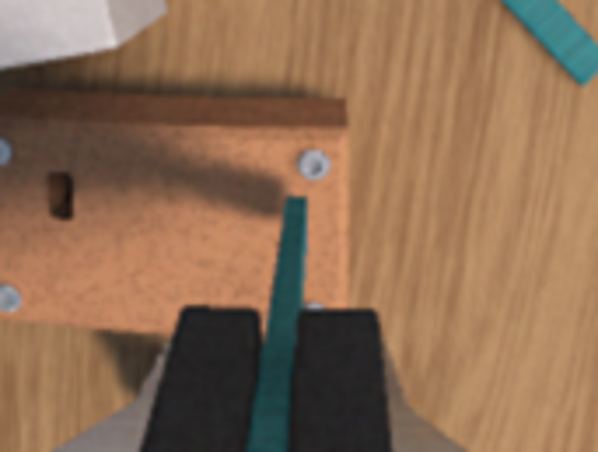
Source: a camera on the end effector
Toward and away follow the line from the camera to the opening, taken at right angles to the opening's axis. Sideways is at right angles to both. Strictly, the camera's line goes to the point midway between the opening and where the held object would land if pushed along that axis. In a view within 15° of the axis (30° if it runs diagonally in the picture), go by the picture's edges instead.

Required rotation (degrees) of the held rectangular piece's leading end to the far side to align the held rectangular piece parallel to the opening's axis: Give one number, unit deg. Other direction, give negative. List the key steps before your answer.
If it were straight, the held rectangular piece would be seen about 19° from end-on
It's seen about 18° from end-on
Its rear end leans 19 - 18 = 1° to the near side, so its leading end points to the far side
Answer: -1

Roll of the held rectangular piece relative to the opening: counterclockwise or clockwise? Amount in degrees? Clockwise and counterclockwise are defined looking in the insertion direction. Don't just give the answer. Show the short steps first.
Across its leading end, its midline runs from (285, 217) to (307, 217)
Matched to the opening, that would run from (285, 217) to (307, 217)
So it's rolled about 0°
Answer: 0°

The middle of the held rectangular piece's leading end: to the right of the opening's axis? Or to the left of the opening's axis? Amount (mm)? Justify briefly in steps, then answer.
Leading end at (296, 217), opening at (60, 195)
Gap along the axis ≈ 7.0 mm
Pushed straight in, it lands at (298, 203)
Its miss has a component of 216.7 px right
Scale that way ≈ 6.19 px/mm
Offset = 216.7 / 6.19 = 35.0 mm
Answer: Right, 35.0 mm

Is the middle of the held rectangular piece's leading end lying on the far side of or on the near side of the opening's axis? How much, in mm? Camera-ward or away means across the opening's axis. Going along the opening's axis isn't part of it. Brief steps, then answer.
Leading end at (296, 217), opening at (60, 195)
Gap along the axis ≈ 7.0 mm
Pushed straight in, it lands at (298, 203)
Its miss has a component of 99.6 px to the near side
Scale that way ≈ 5.63 px/mm
Offset = 99.6 / 5.63 = 17.7 mm
Answer: Near side, 17.7 mm

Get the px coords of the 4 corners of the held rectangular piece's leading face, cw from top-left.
(285, 194), (307, 194), (308, 240), (285, 240)

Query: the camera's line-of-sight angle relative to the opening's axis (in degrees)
24°

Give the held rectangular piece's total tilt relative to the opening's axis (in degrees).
1°
